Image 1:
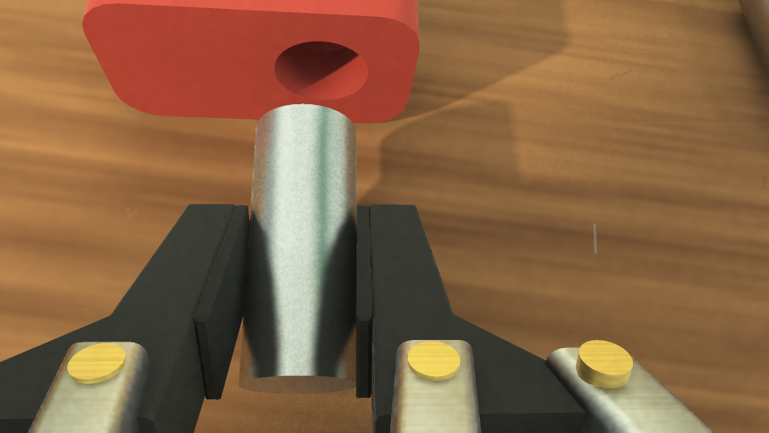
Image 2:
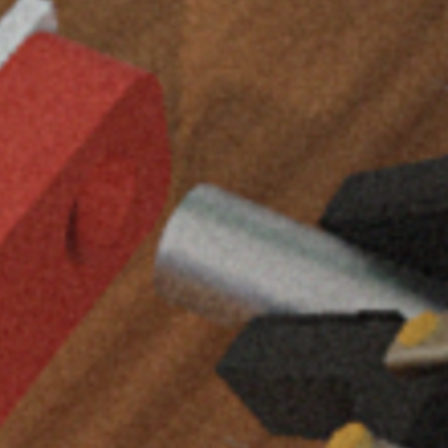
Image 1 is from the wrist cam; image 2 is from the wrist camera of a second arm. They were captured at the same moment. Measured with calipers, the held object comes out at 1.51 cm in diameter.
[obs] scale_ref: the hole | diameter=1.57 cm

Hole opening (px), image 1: (321, 72)
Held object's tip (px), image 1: (306, 132)
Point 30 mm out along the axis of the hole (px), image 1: (316, 238)
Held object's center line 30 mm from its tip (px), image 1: (300, 326)
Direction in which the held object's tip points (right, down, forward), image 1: [-0.02, -0.91, 0.40]
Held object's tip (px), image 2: (186, 241)
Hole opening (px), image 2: (100, 207)
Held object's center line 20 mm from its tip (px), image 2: (331, 305)
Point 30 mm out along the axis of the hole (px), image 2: (309, 300)
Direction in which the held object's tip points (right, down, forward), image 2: [-0.83, -0.33, 0.46]
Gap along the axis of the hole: 14.2 mm
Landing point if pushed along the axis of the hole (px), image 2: (89, 198)
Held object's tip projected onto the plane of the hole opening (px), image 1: (309, 57)

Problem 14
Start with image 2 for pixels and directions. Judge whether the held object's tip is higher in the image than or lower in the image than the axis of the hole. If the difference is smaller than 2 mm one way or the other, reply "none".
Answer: none

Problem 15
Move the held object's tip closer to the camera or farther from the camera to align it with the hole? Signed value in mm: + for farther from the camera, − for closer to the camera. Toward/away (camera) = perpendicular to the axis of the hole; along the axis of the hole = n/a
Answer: +4.3

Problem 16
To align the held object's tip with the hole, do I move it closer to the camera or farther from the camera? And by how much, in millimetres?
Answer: Farther, 4.3 mm

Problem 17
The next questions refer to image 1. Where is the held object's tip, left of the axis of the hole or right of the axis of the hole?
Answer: Left

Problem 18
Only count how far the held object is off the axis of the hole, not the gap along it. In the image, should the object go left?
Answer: No
